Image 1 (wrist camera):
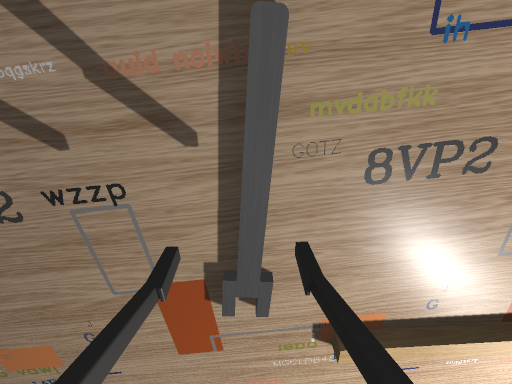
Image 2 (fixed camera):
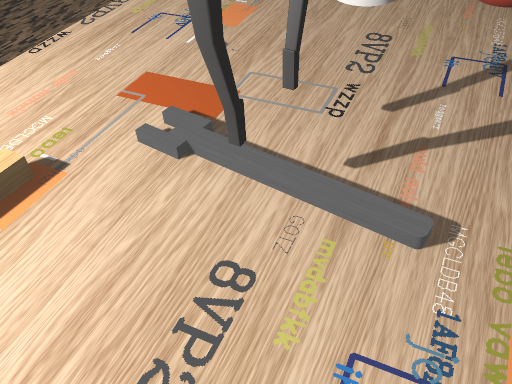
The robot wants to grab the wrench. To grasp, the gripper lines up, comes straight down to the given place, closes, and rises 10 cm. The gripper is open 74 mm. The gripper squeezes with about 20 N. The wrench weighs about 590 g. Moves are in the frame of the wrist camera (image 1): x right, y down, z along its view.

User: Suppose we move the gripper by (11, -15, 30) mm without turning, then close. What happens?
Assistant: The fingers miss it, and close on air.
